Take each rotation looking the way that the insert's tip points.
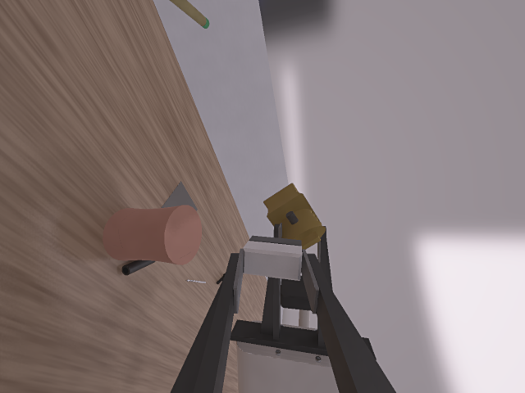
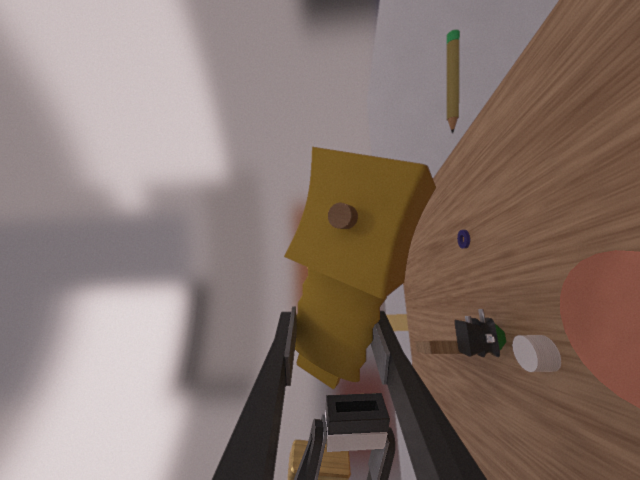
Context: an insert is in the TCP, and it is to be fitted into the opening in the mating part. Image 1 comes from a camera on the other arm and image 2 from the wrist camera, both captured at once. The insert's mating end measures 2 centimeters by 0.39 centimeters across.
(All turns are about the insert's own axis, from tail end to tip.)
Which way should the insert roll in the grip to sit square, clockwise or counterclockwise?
Counterclockwise
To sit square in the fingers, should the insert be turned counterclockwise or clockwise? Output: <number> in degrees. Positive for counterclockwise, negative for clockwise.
31
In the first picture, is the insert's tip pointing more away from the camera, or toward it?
Toward
